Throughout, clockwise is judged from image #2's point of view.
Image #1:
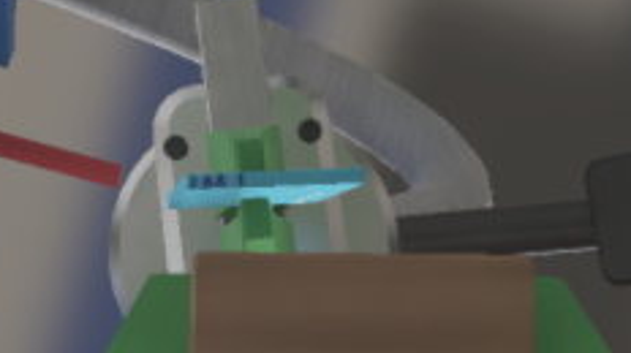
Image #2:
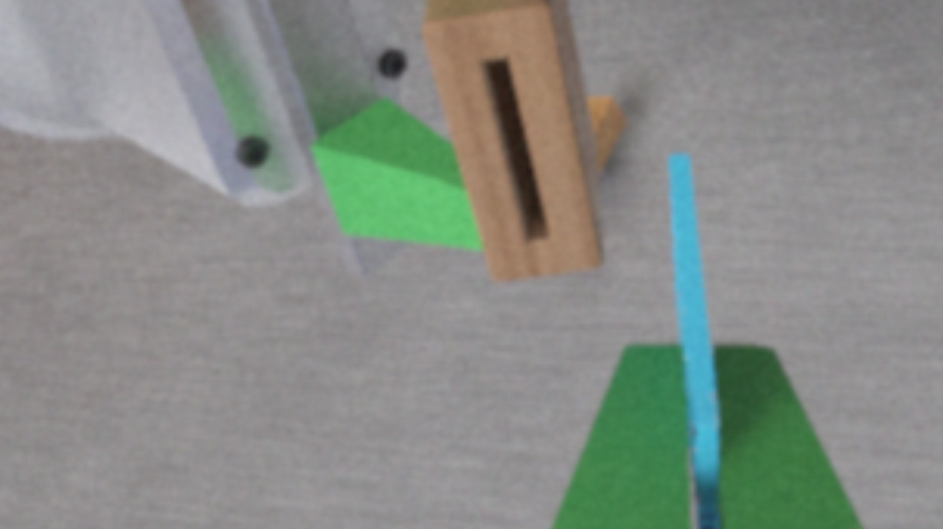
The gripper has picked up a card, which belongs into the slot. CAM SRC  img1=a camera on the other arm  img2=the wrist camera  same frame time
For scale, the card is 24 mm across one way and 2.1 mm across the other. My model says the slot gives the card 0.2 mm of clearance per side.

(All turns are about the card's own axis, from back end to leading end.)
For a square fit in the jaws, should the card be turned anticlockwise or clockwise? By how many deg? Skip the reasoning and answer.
clockwise, 3.6°
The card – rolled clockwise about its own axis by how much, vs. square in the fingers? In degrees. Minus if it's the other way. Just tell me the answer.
-3.6
